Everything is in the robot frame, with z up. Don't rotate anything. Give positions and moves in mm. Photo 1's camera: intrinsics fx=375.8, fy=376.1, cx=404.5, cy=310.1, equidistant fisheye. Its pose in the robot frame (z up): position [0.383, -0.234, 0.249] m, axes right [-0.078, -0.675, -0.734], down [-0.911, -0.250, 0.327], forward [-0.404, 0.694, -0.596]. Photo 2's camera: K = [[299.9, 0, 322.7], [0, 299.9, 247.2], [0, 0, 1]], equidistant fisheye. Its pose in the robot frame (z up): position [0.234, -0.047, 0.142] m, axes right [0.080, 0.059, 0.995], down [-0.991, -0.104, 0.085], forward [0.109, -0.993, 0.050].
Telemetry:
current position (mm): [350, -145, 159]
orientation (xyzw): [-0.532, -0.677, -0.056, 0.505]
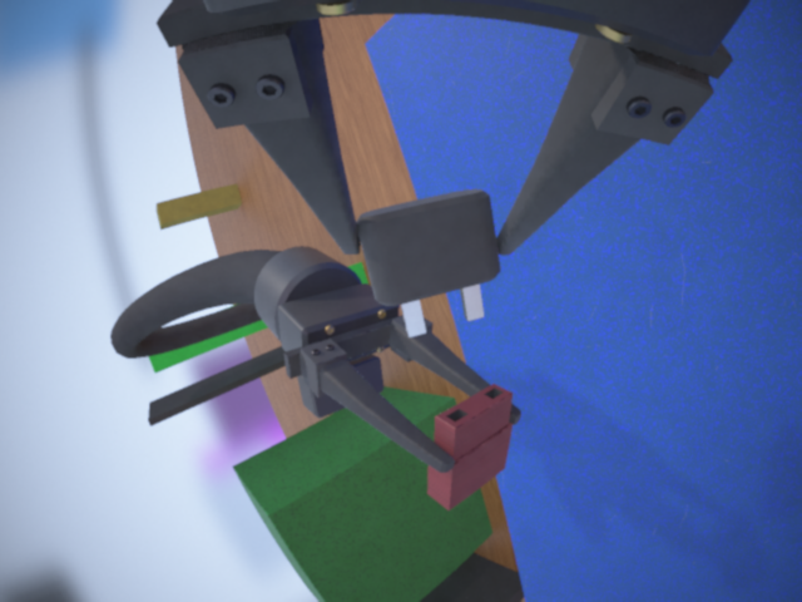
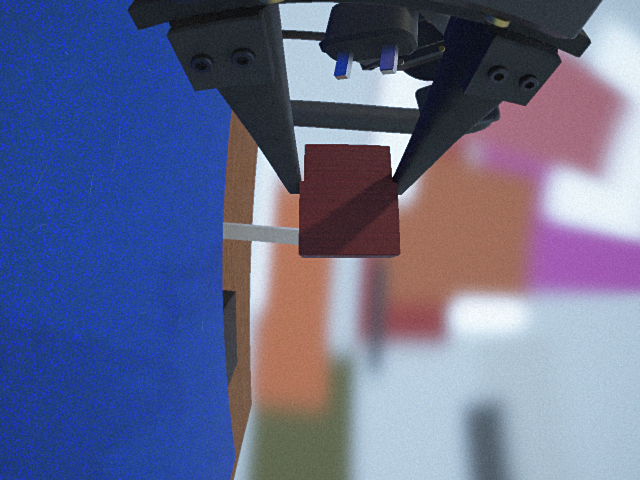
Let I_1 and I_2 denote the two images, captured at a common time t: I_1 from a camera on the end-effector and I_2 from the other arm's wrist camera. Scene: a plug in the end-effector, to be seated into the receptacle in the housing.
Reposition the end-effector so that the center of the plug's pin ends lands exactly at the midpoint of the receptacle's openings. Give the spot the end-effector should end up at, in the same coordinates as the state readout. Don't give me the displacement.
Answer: [317, -156, 155]

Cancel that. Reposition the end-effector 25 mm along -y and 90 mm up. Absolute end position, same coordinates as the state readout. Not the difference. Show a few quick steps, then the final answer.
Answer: Now at [350, -145, 159]
Move by [0, -25, 90]
x: 350 + 0 = 350
y: -145 - 25 = -170
z: 159 + 90 = 249
Answer: [350, -170, 249]
